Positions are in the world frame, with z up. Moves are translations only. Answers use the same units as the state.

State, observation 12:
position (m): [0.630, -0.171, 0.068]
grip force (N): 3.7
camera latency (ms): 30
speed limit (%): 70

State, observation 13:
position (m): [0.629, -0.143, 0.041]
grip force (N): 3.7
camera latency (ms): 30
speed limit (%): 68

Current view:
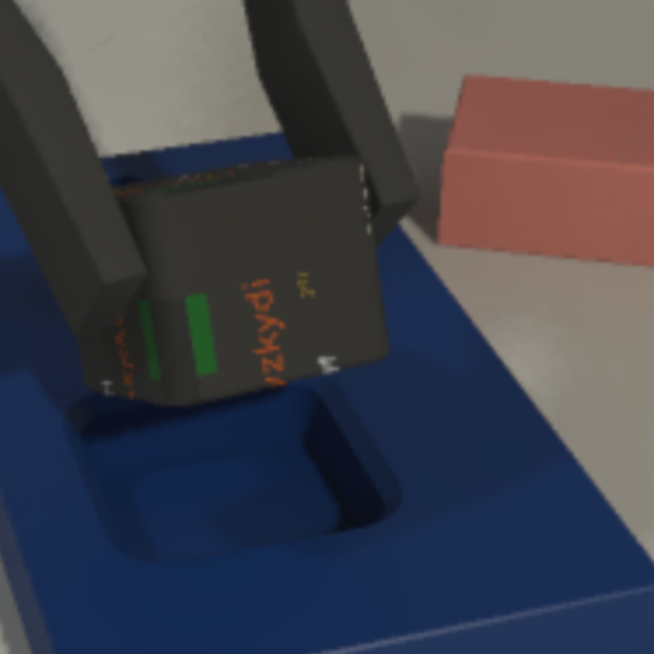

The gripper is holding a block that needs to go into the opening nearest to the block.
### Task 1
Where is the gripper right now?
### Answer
[0.629, -0.143, 0.041]

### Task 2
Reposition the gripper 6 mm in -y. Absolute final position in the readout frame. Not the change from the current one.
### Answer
[0.629, -0.149, 0.041]
